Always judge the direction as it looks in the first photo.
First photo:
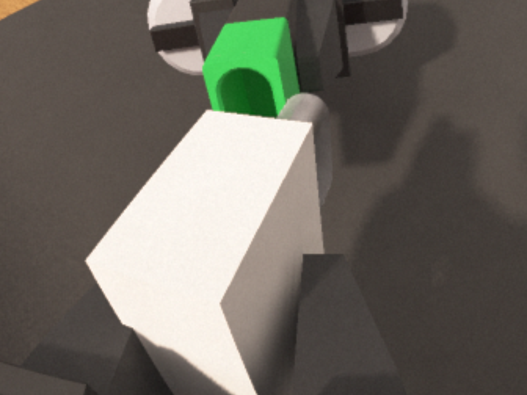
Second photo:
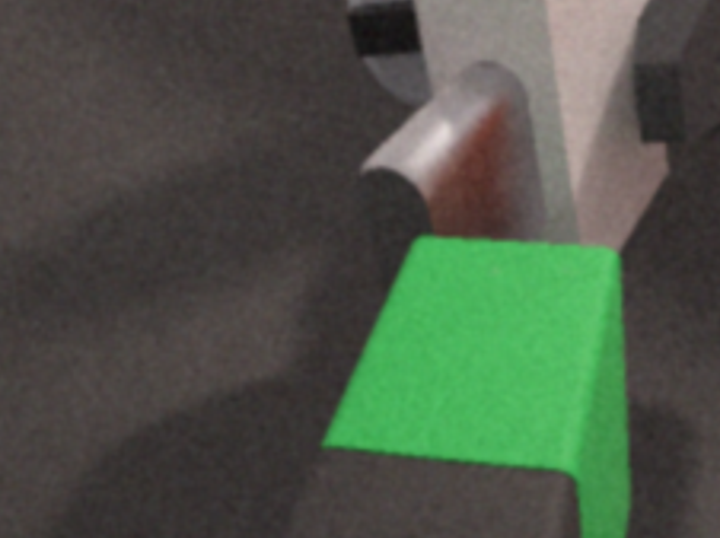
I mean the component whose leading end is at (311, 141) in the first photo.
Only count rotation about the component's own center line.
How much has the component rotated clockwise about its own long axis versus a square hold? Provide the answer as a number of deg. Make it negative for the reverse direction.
-2

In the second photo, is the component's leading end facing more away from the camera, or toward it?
Toward

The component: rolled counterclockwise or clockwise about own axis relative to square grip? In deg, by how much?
Counterclockwise, 2 deg
